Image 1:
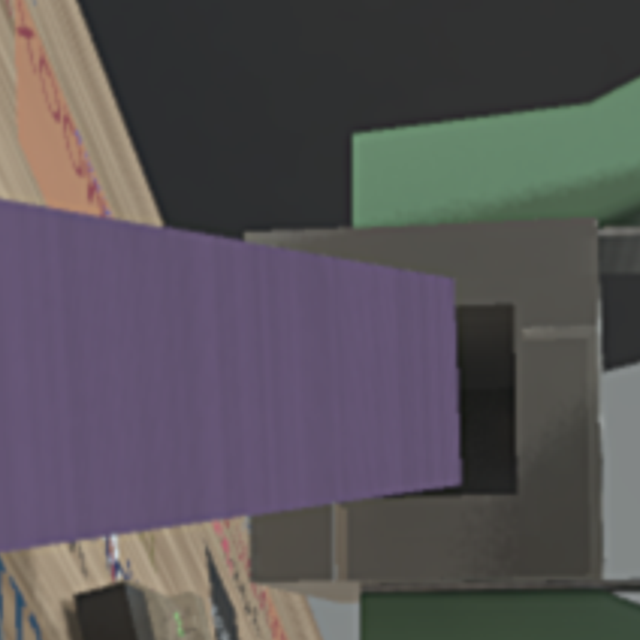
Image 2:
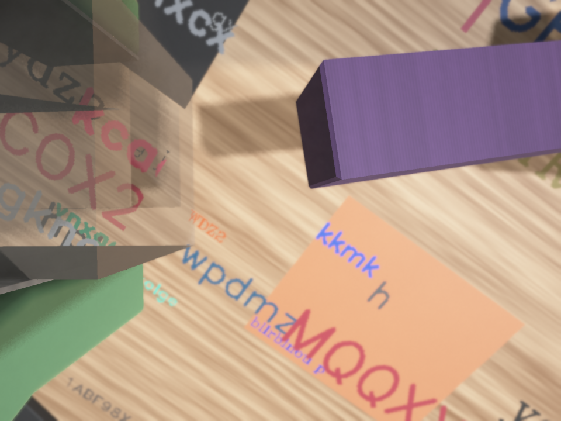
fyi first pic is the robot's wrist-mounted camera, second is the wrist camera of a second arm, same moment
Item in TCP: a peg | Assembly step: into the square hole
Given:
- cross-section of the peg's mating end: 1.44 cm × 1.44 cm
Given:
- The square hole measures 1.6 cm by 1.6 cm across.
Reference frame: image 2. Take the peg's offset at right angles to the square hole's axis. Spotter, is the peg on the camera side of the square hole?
No

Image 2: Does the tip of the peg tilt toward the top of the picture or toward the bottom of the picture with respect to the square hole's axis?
Down

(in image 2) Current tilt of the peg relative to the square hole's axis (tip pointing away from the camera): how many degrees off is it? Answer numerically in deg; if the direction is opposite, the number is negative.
-15

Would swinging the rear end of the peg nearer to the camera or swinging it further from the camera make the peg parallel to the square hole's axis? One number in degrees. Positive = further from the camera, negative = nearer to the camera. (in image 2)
-15

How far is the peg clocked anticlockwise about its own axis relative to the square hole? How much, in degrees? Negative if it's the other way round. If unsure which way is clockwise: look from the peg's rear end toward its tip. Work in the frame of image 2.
-1

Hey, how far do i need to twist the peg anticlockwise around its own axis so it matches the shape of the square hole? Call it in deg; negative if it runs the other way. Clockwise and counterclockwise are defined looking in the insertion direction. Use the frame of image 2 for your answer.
1
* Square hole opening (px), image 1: (421, 402)
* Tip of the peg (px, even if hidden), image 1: (365, 386)
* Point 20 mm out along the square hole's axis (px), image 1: (392, 362)
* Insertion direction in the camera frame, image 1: [0.13, 0.00, 0.99]
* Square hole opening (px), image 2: (159, 149)
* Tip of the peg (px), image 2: (313, 134)
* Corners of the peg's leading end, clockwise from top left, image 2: (319, 65), (336, 176), (308, 186), (295, 101)
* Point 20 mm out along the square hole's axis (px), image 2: (304, 145)
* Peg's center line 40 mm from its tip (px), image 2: (554, 105)
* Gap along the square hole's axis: 21.2 mm
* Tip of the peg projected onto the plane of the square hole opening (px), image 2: (164, 138)
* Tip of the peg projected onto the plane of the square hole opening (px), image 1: (399, 425)

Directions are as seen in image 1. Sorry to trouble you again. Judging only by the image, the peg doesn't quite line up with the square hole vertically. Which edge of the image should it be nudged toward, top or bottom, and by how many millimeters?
Top, 1.9 mm

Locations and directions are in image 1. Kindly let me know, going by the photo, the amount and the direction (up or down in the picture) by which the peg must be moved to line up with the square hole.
Up, 1.9 mm

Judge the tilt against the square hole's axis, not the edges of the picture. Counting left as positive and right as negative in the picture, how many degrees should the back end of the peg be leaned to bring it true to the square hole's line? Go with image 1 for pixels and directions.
-14°

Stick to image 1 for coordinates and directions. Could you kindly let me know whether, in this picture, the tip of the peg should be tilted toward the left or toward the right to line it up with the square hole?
The tip should be tilted toward the left.
